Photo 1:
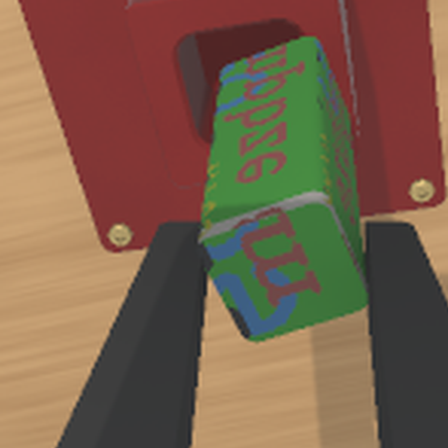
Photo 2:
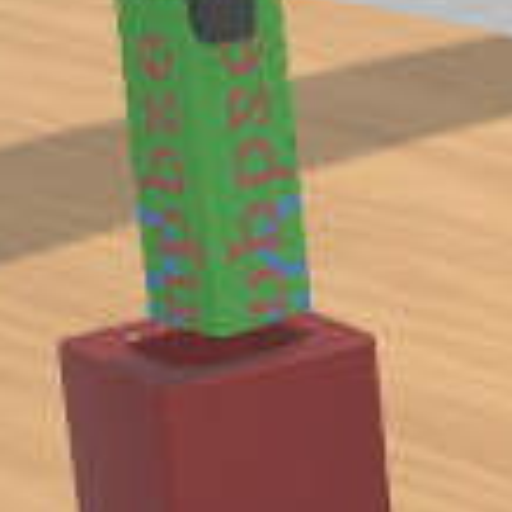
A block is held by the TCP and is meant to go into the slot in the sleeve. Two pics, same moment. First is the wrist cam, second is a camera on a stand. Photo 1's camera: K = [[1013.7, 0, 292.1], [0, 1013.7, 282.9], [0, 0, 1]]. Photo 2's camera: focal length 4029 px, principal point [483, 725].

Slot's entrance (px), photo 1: [247, 88]
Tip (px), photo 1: [285, 97]
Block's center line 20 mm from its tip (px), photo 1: [285, 163]
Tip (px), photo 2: [230, 313]
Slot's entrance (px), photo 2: [214, 338]
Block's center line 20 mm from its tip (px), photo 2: [214, 155]
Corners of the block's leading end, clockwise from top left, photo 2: [143, 318], [237, 288], [317, 307], [223, 338]
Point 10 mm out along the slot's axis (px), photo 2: [206, 261]
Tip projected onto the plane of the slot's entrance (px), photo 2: [234, 348]
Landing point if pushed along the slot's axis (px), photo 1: [285, 84]

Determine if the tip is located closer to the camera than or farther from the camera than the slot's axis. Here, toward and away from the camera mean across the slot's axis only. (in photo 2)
Closer

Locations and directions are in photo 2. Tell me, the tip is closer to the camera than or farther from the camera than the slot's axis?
Closer

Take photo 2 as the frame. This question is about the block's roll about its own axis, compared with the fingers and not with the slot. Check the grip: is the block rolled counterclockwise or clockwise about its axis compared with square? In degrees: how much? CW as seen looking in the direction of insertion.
22° counterclockwise

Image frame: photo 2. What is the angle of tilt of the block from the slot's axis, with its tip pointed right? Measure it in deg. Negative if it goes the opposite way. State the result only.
0

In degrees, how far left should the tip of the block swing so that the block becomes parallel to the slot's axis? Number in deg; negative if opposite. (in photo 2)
0

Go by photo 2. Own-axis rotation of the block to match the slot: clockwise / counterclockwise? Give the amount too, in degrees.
12° clockwise

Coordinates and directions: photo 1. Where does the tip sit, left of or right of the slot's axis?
Right

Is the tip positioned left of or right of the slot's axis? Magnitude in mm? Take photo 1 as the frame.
5.8 mm right
